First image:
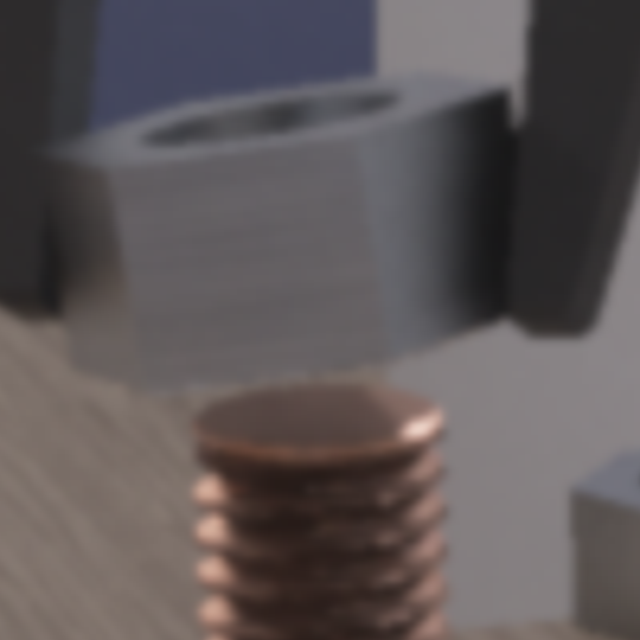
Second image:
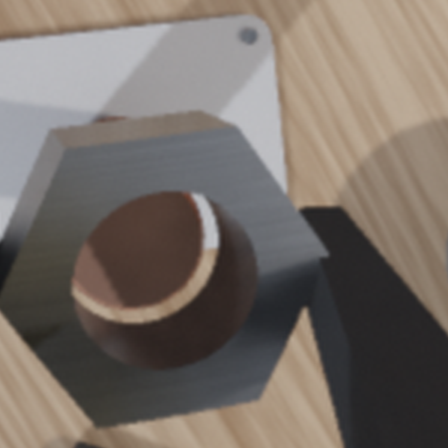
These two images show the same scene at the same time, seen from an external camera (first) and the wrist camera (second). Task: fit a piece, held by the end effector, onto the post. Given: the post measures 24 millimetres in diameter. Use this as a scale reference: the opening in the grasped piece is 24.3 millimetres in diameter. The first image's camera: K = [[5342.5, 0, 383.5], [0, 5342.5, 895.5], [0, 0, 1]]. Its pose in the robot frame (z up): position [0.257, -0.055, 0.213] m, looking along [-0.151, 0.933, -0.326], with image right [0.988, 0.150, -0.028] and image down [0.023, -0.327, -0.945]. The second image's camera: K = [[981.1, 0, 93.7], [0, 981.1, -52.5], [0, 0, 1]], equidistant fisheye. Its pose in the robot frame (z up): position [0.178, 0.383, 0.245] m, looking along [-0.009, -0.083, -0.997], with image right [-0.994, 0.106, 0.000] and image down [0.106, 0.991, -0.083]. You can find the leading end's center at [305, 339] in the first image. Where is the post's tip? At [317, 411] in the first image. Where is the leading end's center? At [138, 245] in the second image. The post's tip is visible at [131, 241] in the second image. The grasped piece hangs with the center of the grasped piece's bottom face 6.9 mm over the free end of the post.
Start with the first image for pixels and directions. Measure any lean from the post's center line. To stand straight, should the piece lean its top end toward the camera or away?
toward

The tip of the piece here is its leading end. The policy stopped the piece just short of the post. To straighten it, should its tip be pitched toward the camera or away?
Its tip should be pitched away from the camera.

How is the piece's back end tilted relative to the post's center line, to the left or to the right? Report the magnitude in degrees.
7.4° left

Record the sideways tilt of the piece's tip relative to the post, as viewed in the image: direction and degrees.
Right, 7.4°
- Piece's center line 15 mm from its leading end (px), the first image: [279, 177]
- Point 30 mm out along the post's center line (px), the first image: [306, 87]
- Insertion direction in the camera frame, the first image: [0.03, 0.94, 0.33]
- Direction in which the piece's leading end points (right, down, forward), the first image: [0.16, 0.95, 0.27]
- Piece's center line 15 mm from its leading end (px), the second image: [158, 271]
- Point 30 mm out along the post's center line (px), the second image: [140, 291]
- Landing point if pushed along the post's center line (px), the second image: [136, 235]
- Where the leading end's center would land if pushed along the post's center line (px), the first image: [308, 413]
